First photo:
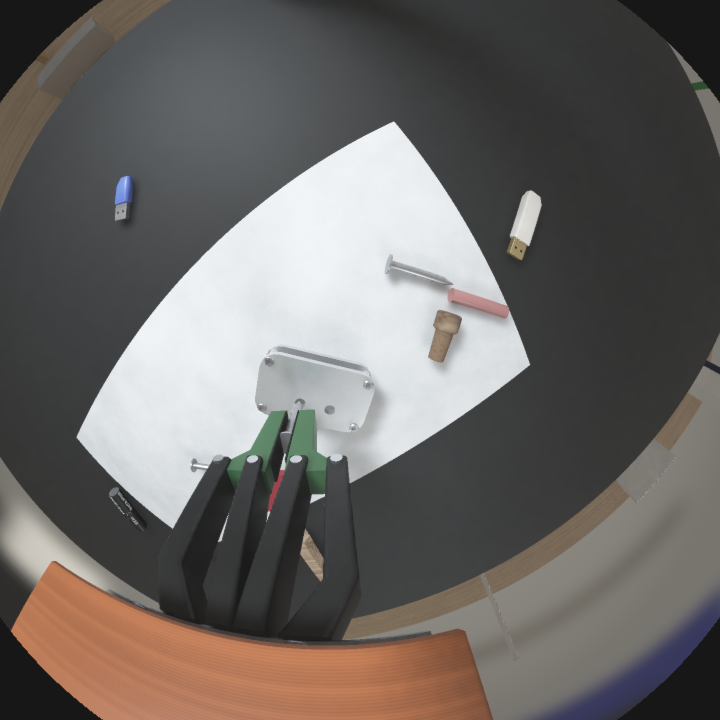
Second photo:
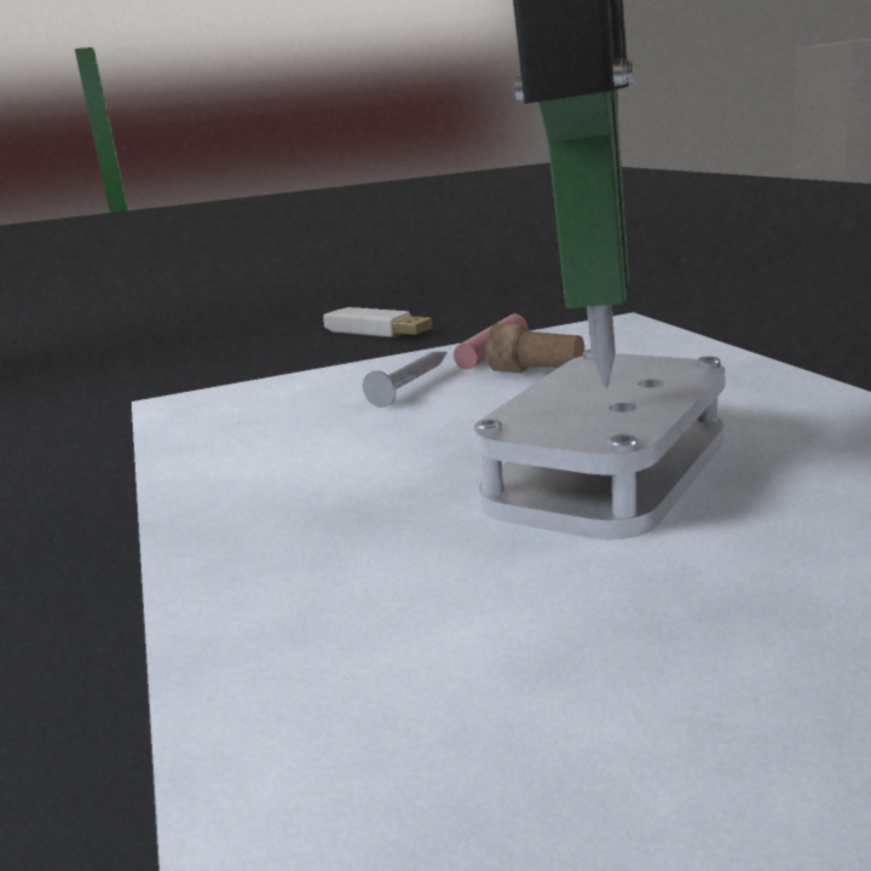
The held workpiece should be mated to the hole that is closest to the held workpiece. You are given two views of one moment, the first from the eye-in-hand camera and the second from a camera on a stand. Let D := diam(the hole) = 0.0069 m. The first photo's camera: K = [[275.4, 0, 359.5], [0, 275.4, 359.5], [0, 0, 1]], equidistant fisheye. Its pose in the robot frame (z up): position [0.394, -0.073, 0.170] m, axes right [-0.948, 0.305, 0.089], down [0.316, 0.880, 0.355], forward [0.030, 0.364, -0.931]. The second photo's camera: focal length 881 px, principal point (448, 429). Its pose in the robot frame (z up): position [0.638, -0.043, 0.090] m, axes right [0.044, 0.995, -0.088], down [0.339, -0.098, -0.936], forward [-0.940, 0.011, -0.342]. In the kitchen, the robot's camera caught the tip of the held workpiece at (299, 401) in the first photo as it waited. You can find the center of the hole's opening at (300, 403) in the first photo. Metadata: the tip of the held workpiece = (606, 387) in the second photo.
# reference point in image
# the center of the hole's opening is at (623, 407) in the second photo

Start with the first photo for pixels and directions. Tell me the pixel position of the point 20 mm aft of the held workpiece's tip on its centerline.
(294, 418)
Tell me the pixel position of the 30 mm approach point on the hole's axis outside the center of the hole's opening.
(294, 431)
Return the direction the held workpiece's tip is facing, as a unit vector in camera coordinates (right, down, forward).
[-0.07, -0.31, 0.95]
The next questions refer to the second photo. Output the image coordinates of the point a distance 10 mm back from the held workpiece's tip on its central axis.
(602, 346)
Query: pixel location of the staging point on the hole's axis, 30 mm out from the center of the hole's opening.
(620, 281)
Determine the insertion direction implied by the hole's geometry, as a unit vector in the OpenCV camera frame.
[0.09, 0.94, 0.34]
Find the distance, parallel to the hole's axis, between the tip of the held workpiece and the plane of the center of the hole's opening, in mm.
4.8 mm
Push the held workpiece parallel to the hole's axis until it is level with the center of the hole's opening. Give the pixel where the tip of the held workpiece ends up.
(606, 406)
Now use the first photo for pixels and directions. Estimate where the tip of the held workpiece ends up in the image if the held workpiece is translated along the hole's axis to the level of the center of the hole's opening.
(300, 397)
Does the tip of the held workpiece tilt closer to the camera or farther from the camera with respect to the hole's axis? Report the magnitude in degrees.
2.6° farther
